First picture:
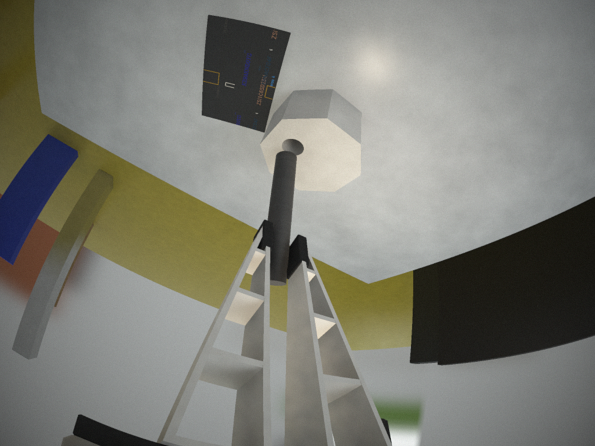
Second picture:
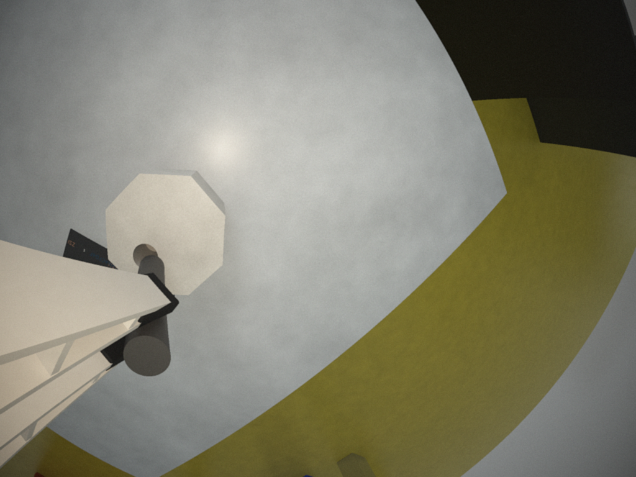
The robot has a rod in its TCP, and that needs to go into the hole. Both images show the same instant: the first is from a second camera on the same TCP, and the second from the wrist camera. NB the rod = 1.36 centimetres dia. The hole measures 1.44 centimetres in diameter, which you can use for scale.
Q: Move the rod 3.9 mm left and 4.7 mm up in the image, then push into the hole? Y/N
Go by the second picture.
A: No. Tilt the rod's rear end 11° left and 4° down in the image, pivoting on its tip. Then make that move, and slide it straight in.
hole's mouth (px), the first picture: x=292, y=147
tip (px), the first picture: x=286, y=157
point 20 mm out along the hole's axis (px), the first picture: x=286, y=169
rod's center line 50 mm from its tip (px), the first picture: x=278, y=229
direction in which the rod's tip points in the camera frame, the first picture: [0.07, -0.91, 0.40]
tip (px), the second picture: x=151, y=267
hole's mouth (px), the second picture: x=145, y=256
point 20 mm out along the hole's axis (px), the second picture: x=136, y=271
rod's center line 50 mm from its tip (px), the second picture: x=148, y=309
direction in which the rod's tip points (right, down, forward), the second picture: [-0.48, -0.21, 0.85]
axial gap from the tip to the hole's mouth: 4.7 mm
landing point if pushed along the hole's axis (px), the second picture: x=153, y=264
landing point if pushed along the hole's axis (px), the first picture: x=287, y=152
